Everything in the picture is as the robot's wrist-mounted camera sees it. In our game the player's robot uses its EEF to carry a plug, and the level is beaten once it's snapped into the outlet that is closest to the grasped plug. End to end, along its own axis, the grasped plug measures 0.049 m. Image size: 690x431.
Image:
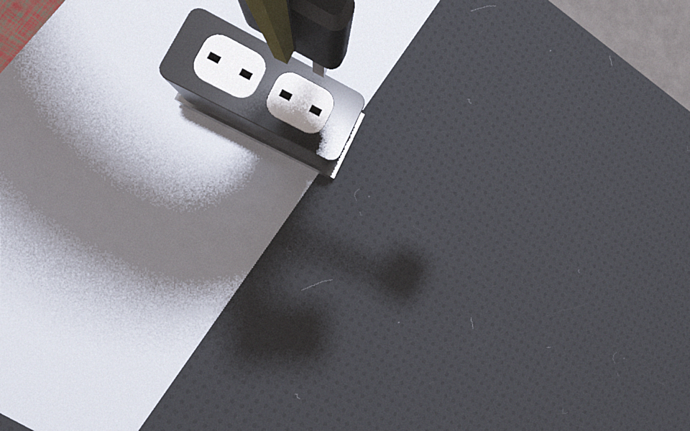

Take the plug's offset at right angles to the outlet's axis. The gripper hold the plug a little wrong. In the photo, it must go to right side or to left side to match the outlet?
Left side
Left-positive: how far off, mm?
-1.6 mm
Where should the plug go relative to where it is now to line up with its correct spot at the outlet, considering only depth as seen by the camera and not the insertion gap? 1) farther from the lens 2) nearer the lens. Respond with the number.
2
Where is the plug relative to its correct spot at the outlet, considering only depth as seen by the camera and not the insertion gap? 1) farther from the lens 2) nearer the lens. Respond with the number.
1
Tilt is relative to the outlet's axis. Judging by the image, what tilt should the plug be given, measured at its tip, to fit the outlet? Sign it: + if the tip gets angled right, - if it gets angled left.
-2°
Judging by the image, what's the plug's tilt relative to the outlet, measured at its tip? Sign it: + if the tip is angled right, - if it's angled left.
2°
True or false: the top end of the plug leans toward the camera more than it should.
True
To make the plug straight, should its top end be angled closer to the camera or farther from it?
It should be angled farther from the camera.
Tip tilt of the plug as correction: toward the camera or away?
As correction, the tip should be tilted 3° toward the camera.
